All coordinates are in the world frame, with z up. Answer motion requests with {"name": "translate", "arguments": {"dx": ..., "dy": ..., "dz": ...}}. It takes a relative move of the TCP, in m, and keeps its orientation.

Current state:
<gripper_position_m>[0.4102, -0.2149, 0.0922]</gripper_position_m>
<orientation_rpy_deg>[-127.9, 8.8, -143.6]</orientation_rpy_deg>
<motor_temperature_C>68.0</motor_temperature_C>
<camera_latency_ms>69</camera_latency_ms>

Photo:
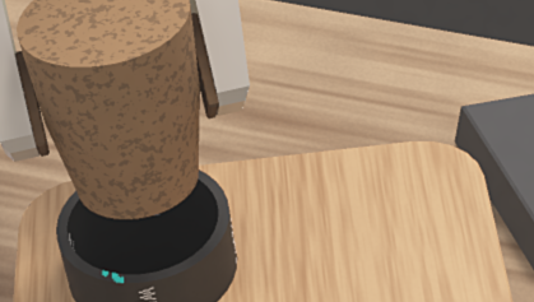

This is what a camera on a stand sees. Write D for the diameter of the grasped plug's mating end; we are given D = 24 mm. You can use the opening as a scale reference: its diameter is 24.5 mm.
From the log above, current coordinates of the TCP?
[0.4102, -0.2149, 0.0922]
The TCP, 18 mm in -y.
{"name": "translate", "arguments": {"dx": 0.0000, "dy": -0.0180, "dz": 0.0000}}
